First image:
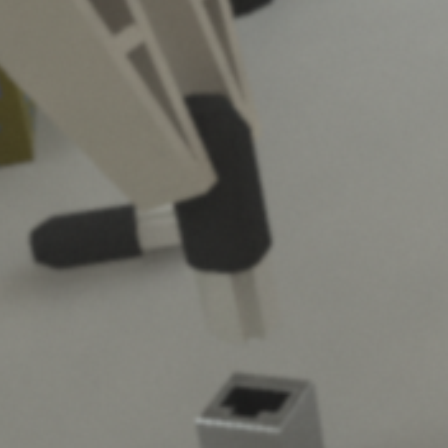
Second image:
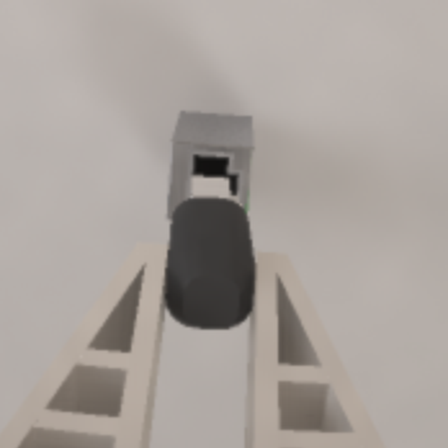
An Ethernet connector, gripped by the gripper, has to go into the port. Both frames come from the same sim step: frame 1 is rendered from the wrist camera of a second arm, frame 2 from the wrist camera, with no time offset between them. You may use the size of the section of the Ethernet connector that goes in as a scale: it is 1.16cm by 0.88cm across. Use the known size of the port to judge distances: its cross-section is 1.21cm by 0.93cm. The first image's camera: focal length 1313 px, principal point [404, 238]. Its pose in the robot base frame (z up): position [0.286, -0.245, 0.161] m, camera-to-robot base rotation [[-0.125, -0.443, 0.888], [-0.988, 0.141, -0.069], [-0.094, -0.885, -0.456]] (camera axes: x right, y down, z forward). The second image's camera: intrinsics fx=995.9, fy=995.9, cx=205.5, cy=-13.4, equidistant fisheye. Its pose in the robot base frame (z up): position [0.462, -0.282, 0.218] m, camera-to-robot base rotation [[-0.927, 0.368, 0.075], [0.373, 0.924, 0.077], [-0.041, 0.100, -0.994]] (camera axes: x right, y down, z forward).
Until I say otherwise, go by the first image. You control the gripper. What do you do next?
Tilt the Ethernet connector's back end 2° away from the camera, pivoting on its leading end. Shift the Ethernet connector 0.6 mm away from the camera. Then push it straight in.
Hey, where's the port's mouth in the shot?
[255, 399]
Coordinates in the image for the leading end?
[244, 326]
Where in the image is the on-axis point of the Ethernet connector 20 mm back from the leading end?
[224, 229]
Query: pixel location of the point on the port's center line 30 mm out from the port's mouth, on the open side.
[230, 255]
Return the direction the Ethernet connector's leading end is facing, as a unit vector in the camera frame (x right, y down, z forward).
[0.11, 0.86, 0.50]
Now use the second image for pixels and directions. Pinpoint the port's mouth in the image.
[209, 184]
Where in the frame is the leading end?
[208, 206]
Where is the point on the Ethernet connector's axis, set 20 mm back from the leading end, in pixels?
[209, 245]
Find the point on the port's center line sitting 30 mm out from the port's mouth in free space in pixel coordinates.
[202, 236]
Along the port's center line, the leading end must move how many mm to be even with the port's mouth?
15.9 mm
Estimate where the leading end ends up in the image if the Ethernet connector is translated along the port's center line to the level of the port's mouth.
[211, 181]
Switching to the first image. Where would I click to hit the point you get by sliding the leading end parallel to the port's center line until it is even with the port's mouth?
[257, 400]
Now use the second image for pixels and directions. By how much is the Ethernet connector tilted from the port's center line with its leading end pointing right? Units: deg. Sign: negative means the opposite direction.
-3
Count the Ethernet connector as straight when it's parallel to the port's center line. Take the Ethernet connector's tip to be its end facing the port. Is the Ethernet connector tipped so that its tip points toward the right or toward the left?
Its tip points toward the left.
